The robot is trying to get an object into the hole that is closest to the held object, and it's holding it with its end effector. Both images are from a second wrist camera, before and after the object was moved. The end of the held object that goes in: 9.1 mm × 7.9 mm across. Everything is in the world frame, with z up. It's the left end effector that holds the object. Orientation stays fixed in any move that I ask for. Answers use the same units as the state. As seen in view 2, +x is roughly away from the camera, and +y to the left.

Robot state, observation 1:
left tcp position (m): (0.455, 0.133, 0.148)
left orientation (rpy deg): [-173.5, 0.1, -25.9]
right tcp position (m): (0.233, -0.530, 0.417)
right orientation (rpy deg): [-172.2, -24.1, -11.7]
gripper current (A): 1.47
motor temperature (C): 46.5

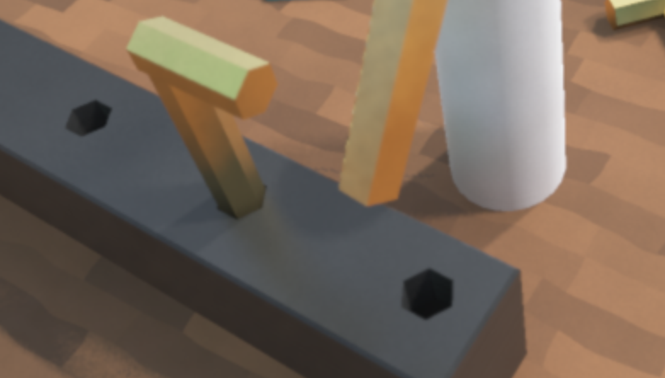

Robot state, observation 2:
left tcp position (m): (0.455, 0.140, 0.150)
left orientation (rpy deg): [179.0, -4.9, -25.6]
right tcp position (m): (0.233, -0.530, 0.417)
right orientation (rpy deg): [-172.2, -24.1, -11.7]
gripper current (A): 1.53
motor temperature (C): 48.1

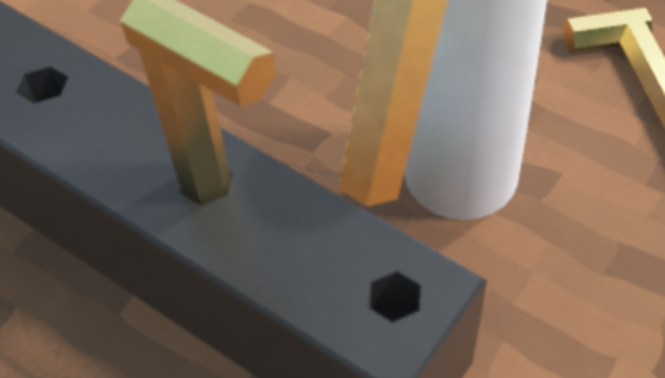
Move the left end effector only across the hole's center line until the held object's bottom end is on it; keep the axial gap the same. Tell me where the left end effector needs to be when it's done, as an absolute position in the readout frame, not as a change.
(0.458, 0.137, 0.150)
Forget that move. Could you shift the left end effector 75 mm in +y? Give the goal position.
(0.455, 0.215, 0.150)
